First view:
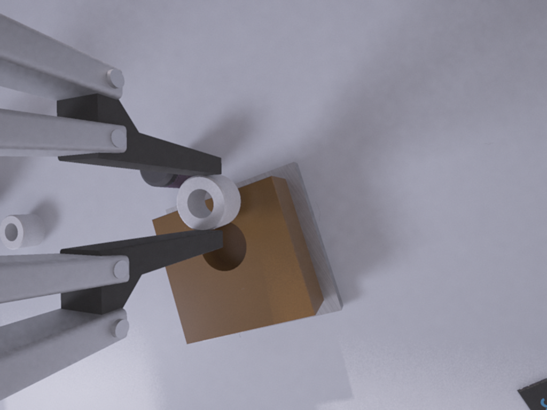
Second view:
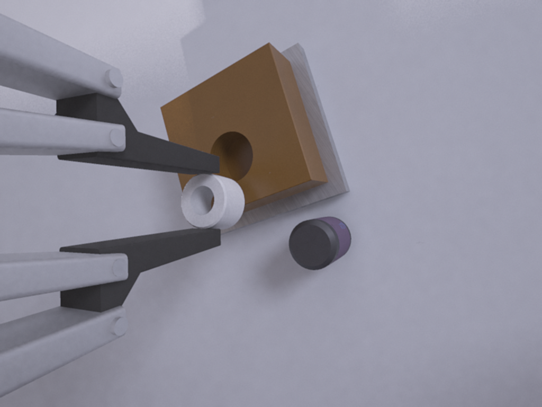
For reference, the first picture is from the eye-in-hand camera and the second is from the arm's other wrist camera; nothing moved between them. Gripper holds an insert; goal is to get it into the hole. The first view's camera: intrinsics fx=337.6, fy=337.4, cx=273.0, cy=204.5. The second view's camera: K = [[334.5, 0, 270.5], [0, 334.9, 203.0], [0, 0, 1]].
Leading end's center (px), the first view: (216, 200)
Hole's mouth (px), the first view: (223, 246)
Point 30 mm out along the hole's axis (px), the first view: (188, 256)
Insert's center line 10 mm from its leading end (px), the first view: (205, 202)
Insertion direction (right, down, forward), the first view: [0.30, -0.01, 0.95]
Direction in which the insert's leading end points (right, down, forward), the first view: [0.30, -0.11, 0.95]
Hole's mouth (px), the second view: (230, 156)
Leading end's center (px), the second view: (222, 203)
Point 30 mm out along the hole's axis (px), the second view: (188, 148)
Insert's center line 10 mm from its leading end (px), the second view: (208, 201)
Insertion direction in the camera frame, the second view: [0.44, -0.02, 0.90]
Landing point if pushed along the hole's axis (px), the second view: (230, 203)
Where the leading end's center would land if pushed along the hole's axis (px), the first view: (223, 200)
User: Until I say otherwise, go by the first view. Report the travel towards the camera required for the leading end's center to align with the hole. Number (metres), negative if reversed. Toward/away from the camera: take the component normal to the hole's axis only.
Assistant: -0.0035
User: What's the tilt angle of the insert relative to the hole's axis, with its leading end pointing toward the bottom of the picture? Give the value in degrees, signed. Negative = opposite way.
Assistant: -6
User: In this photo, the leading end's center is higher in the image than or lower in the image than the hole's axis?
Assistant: Higher
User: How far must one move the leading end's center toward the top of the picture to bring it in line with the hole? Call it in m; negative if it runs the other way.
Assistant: -0.0213
